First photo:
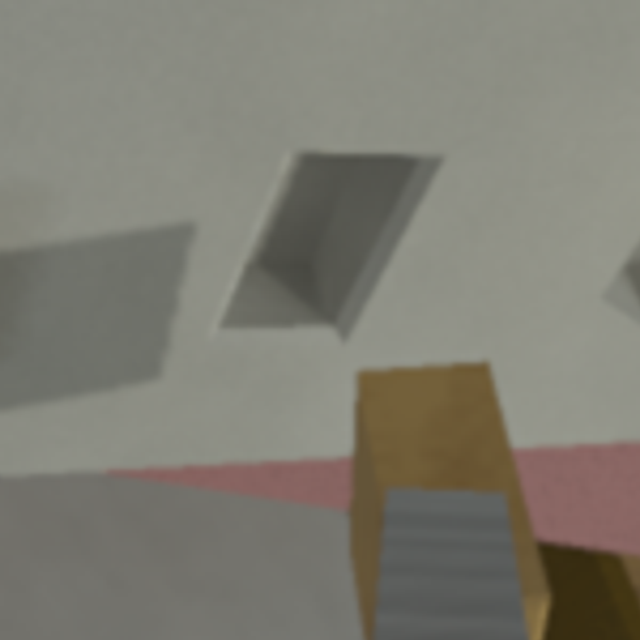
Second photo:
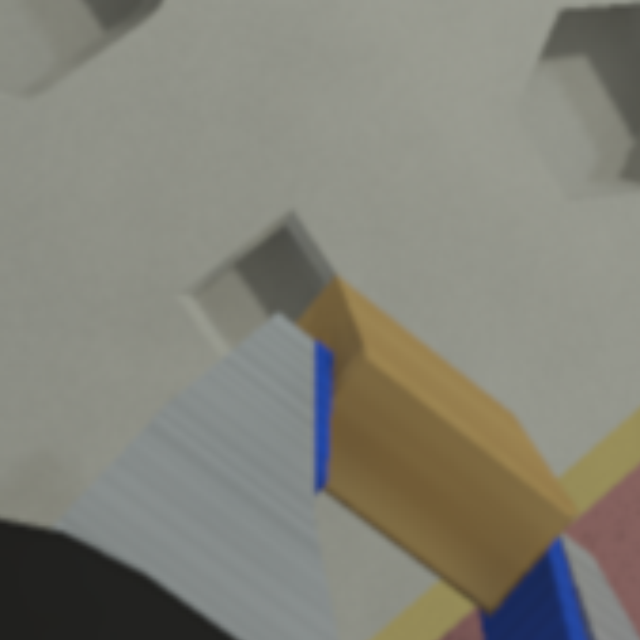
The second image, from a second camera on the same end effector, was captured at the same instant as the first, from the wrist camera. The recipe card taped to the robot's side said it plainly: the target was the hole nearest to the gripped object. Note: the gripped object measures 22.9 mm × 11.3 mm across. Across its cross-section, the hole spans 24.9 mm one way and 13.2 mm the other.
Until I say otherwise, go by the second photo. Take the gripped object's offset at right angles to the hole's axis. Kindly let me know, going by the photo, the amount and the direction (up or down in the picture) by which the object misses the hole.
Up, 1.6 mm

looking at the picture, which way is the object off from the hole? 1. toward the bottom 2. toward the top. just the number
2

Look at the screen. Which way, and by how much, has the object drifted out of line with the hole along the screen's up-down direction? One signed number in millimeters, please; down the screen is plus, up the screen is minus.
-1.6 mm

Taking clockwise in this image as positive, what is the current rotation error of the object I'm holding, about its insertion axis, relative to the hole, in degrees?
-17°

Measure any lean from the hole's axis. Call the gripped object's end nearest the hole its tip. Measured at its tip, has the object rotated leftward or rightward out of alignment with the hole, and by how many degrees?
Rightward, 15°

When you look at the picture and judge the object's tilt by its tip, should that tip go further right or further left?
The tip should go further left.

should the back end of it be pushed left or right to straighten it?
right

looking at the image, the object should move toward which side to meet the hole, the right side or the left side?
the left side

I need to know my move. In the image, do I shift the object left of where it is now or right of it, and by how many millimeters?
Left of it, 0.8 mm

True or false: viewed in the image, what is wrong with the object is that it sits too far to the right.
True
